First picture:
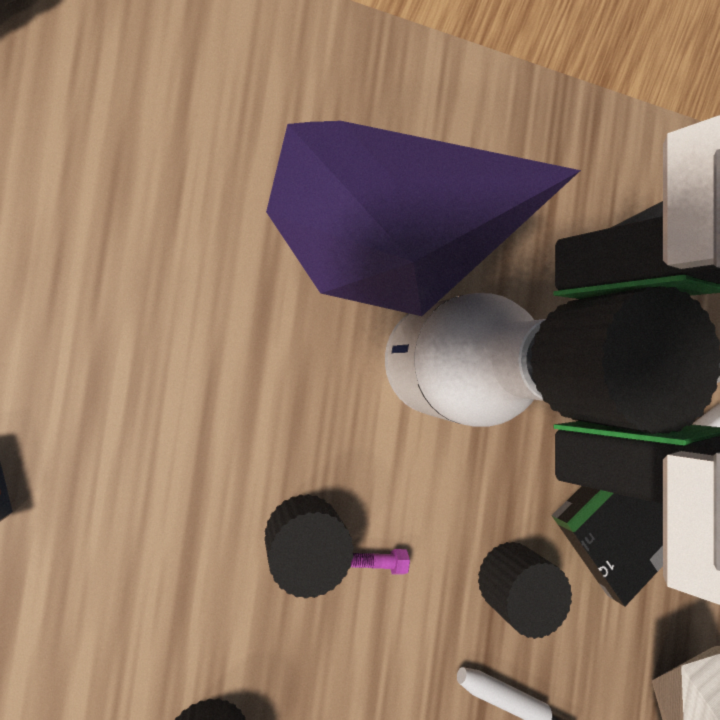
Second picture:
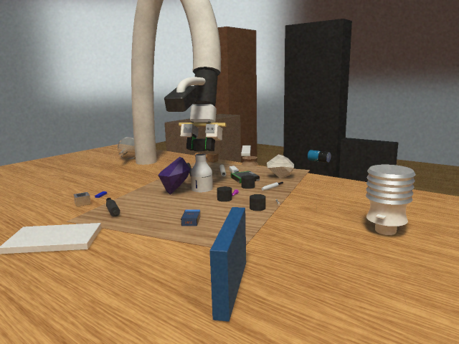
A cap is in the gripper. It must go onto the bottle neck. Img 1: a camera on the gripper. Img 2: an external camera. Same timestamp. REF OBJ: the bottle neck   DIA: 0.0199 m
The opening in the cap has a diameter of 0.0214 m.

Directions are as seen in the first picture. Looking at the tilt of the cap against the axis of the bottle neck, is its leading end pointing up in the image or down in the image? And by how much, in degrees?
0°
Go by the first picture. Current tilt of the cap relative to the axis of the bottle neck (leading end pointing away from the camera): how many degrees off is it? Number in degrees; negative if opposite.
0
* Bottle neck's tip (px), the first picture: [556, 359]
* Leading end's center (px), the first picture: [583, 359]
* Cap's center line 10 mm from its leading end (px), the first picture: [619, 360]
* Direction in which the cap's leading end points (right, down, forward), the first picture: [-0.26, 0.00, 0.97]
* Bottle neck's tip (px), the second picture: [200, 154]
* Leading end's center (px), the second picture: [200, 150]
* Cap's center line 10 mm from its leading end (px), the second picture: [200, 144]
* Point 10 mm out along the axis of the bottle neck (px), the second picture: [200, 149]
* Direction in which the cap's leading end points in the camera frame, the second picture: [0.02, 0.97, 0.25]
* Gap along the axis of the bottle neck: 9 mm
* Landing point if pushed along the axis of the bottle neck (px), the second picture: [200, 154]
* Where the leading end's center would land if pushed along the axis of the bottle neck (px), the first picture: [557, 359]
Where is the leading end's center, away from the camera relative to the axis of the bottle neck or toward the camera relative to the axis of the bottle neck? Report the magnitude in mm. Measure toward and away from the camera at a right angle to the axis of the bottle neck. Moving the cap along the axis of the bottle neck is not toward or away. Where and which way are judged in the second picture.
0 mm
